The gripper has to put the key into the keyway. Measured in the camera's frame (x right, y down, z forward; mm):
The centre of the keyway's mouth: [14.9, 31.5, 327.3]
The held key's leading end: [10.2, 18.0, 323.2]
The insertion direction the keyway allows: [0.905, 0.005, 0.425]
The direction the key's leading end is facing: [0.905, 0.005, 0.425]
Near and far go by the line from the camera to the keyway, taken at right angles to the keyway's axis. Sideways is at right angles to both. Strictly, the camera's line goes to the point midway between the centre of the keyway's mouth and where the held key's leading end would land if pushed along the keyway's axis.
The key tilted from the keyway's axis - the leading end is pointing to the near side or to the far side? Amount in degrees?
0.0°

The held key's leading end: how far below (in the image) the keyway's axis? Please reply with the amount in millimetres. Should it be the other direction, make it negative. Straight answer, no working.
-13.3

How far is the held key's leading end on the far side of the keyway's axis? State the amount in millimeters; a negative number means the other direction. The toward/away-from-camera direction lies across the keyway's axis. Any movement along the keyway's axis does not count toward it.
-2.9
